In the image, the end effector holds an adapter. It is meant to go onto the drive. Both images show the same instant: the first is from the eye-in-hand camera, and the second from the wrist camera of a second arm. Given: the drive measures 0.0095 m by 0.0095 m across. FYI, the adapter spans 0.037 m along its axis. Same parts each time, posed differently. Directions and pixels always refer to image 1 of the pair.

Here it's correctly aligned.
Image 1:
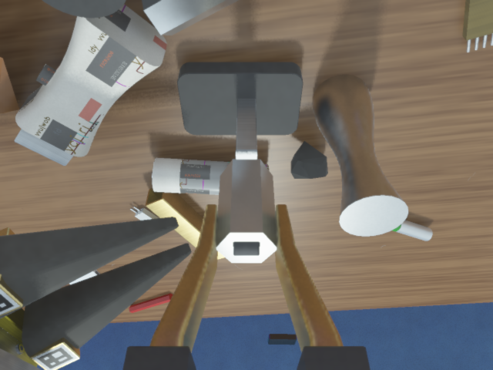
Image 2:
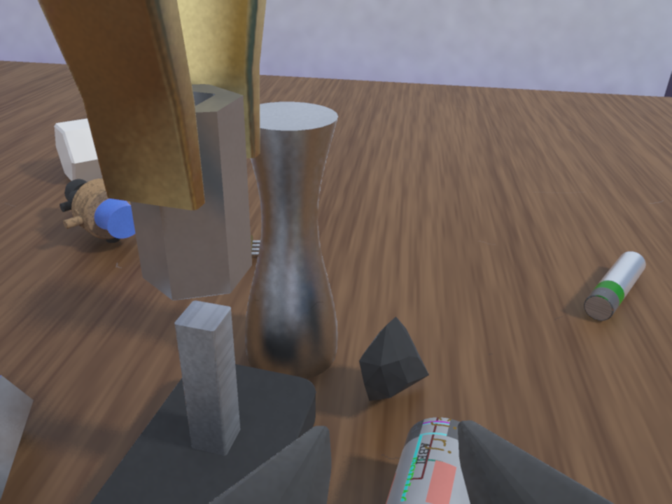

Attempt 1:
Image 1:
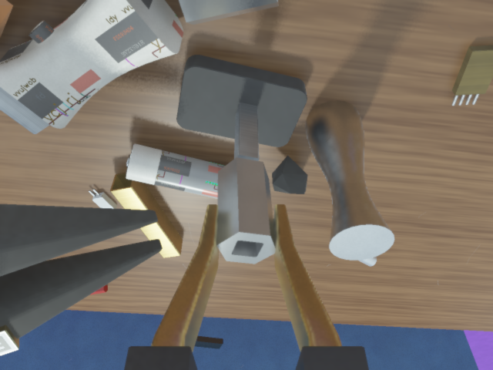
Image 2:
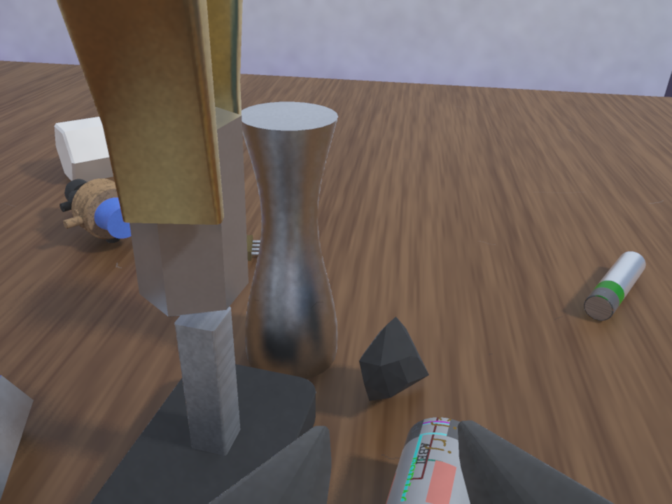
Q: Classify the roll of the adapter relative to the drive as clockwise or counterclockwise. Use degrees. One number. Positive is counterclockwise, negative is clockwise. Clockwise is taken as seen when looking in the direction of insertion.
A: -0.5
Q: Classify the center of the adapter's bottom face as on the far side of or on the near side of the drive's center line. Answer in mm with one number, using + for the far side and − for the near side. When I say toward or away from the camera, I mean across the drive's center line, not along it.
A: -0.8
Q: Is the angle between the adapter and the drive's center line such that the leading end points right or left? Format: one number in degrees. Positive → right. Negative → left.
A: -2.3
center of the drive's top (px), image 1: (246, 164)
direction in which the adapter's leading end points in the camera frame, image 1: [-0.04, -0.75, 0.66]
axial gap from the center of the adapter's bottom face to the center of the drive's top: 7.5 mm

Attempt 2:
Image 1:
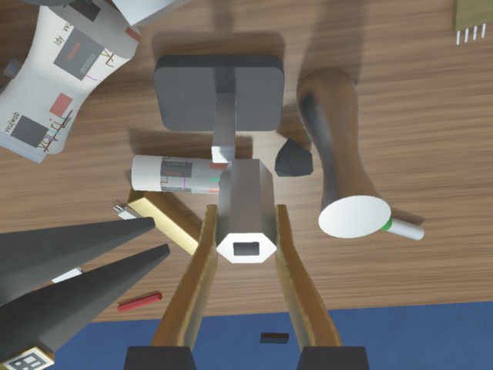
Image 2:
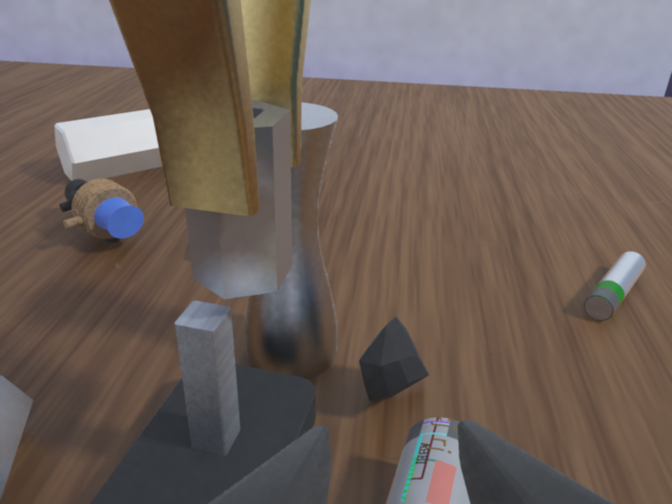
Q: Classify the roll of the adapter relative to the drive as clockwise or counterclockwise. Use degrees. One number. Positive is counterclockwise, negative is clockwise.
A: +1.8
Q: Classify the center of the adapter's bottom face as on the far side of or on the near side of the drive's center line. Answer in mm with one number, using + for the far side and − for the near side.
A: +5.5
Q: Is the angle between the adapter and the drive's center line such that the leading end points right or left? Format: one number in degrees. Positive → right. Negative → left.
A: -0.1
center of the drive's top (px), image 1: (223, 154)
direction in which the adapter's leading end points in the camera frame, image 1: [0.00, -0.75, 0.66]
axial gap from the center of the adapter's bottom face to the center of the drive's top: 6.2 mm

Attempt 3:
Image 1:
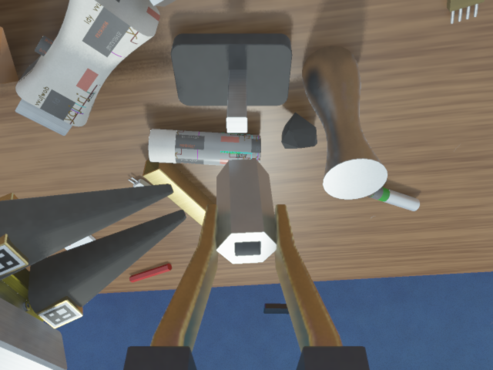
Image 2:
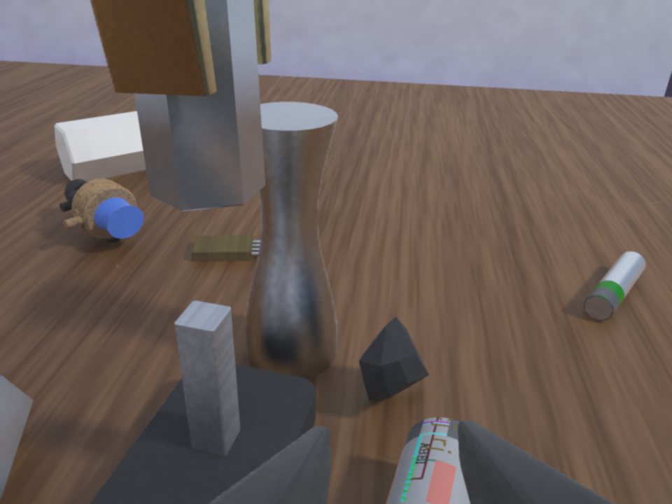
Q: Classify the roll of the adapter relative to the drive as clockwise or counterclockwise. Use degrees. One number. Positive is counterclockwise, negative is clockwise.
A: 0.0
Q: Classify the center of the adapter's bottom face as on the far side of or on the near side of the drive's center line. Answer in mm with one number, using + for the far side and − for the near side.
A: +2.6
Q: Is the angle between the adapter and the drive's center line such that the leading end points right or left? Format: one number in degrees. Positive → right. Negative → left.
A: -3.1
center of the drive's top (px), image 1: (236, 125)
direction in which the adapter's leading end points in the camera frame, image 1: [-0.06, -0.74, 0.67]
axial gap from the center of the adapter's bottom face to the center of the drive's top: 28.9 mm
